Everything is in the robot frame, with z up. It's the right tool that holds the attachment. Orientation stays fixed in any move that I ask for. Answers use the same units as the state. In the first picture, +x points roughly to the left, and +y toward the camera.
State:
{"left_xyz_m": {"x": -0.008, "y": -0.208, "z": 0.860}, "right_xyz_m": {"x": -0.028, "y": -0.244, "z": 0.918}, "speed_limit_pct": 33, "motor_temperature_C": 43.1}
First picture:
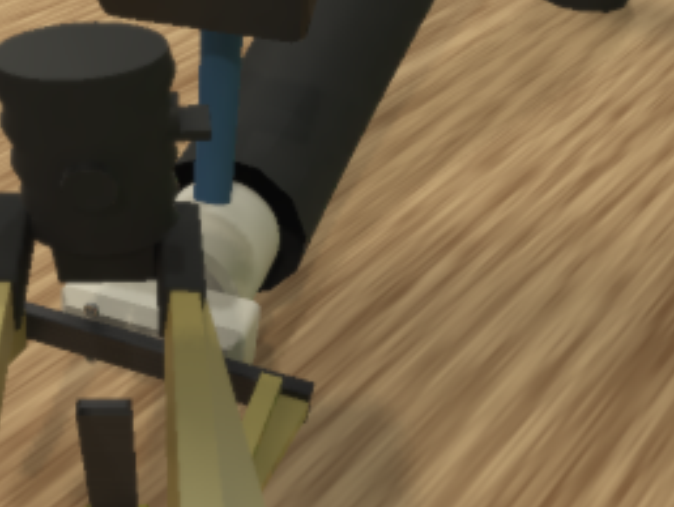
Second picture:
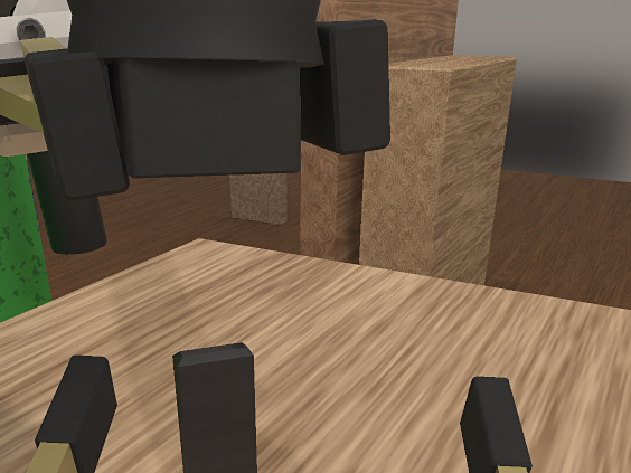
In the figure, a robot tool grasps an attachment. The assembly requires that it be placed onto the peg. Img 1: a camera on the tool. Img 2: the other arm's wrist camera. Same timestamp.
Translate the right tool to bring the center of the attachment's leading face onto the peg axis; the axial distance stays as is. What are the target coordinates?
{"x": -0.026, "y": -0.230, "z": 0.918}
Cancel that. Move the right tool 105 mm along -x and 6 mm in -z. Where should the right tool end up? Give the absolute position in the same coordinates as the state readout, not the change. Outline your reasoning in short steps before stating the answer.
Now at {"x": -0.028, "y": -0.244, "z": 0.918}
Move by {"x": -0.105, "y": 0.000, "z": -0.006}
x: -0.028 - 0.105 = -0.133
y: -0.244 + 0.000 = -0.244
z: 0.918 - 0.006 = 0.912
Final answer: {"x": -0.133, "y": -0.244, "z": 0.912}
